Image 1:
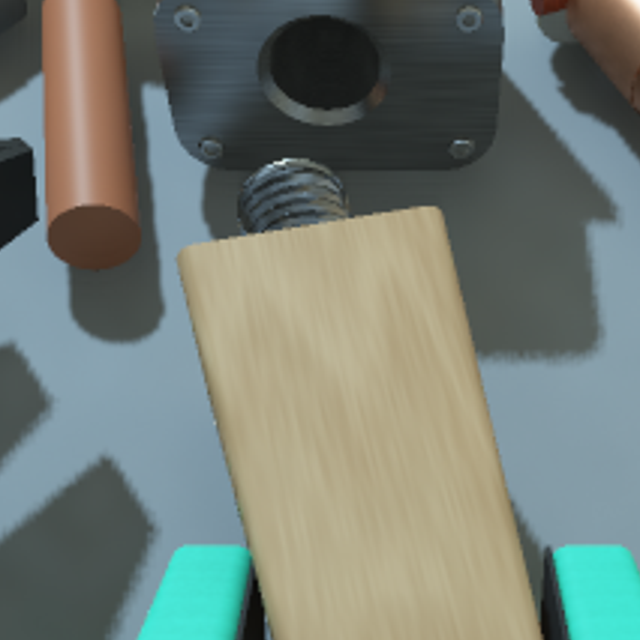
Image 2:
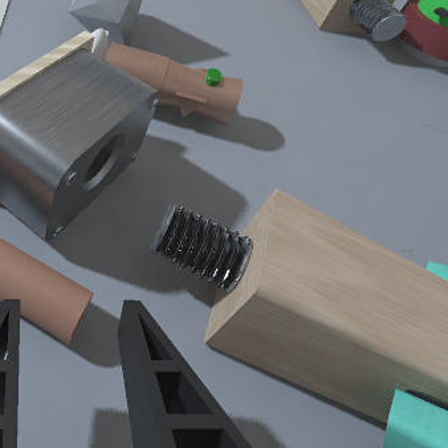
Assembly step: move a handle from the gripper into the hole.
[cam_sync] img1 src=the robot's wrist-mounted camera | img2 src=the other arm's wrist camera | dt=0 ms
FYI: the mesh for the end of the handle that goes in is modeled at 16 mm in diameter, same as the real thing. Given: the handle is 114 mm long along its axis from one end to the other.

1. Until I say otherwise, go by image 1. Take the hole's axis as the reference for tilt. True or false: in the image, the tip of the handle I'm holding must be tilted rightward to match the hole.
True
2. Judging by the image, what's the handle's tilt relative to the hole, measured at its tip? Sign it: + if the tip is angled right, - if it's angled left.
-13.0°
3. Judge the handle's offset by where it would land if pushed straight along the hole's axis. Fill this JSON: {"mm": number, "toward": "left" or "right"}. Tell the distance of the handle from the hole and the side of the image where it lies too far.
{"mm": 3.7, "toward": "left"}
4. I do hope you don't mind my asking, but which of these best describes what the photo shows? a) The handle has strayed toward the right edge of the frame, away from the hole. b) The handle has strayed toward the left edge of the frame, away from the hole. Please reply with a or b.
b
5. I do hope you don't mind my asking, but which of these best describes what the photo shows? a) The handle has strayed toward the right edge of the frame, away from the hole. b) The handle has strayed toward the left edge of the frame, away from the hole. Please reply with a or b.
b
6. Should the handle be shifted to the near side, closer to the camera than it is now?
Yes
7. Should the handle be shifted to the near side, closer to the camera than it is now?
Yes
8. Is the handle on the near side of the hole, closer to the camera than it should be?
No
